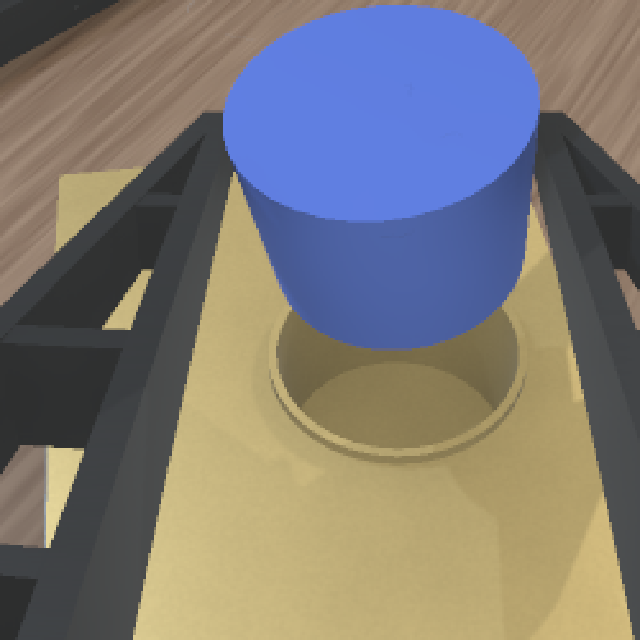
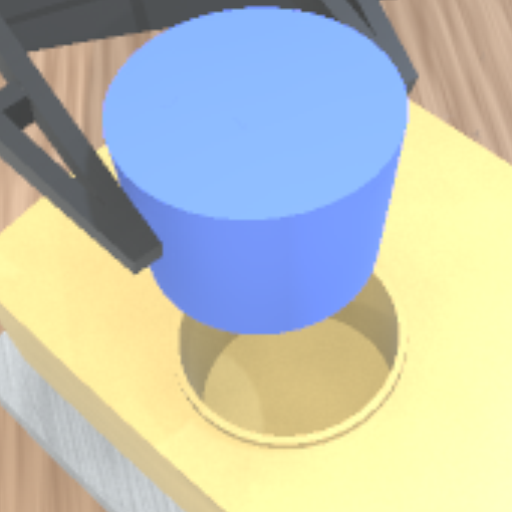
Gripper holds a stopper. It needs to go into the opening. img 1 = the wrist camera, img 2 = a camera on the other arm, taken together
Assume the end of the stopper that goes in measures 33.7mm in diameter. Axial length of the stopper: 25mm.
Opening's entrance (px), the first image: (397, 349)
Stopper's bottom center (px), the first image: (399, 249)
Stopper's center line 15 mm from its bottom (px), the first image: (388, 166)
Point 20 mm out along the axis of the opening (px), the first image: (399, 253)
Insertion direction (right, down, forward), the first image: [0.00, 0.81, 0.59]
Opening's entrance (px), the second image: (288, 333)
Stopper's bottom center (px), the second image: (262, 236)
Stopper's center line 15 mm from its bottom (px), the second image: (257, 161)
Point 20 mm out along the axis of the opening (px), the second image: (277, 265)
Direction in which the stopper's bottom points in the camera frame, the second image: [-0.04, 0.57, 0.82]
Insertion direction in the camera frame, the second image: [0.01, 0.49, 0.87]
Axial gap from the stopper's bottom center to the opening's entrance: 24 mm
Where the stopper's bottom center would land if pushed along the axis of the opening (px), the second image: (276, 321)
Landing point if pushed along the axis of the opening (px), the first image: (398, 364)

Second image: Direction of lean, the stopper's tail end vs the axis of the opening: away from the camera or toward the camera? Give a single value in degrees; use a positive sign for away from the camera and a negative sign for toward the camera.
5

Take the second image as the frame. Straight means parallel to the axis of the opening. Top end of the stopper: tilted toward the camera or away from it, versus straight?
Away

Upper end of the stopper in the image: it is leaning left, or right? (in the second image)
right

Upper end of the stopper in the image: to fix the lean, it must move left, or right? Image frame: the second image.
left

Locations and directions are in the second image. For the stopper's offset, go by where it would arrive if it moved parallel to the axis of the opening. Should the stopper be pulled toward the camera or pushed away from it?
pulled

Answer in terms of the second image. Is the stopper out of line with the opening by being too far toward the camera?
No

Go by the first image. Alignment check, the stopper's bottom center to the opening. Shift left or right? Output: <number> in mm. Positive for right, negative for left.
0
